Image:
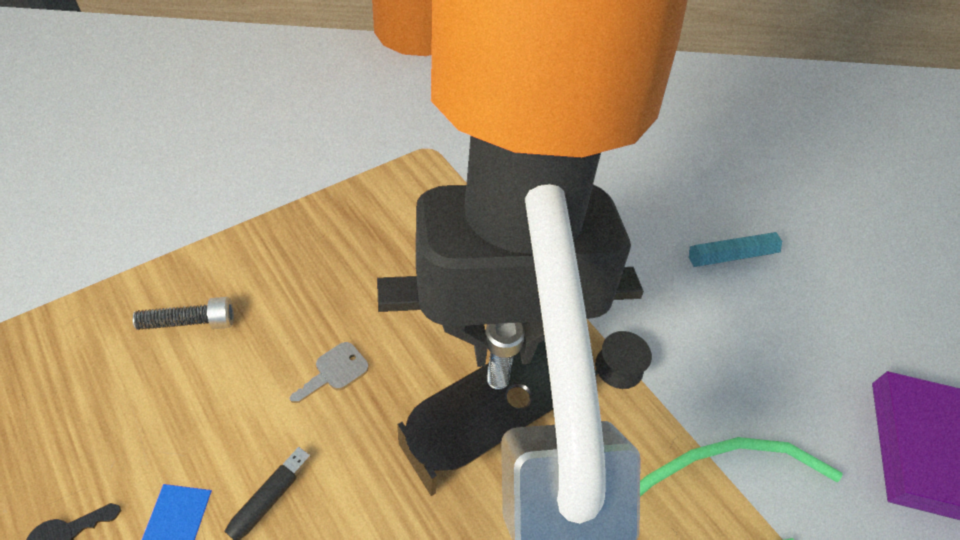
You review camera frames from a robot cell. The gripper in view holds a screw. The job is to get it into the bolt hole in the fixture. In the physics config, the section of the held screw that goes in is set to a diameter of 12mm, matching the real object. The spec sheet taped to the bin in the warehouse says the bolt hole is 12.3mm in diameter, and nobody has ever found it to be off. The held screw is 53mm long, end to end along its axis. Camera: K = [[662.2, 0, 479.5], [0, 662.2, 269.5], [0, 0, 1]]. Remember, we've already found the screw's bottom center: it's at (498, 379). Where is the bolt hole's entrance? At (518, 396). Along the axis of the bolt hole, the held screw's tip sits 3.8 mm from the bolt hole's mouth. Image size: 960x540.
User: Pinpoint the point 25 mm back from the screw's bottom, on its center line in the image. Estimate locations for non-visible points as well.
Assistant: (501, 357)
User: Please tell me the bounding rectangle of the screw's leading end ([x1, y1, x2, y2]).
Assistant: [487, 369, 508, 389]
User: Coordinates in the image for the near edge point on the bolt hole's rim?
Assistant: (516, 406)
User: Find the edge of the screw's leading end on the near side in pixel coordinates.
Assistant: (495, 388)
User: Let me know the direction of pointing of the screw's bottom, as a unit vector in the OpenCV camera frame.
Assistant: [-0.05, 0.58, 0.81]
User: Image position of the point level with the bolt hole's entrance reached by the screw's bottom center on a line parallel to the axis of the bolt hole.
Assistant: (497, 382)
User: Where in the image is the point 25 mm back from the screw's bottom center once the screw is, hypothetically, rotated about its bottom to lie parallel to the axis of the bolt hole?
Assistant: (502, 357)
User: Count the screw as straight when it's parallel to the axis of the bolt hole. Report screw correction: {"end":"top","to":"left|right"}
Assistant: {"end":"top","to":"right"}
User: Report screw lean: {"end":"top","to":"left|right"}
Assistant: {"end":"top","to":"left"}
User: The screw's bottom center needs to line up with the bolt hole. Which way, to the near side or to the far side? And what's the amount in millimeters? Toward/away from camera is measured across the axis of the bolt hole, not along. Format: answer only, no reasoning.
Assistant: 5 mm to the near side
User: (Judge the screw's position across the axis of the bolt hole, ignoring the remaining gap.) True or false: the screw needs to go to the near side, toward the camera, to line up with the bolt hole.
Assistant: True
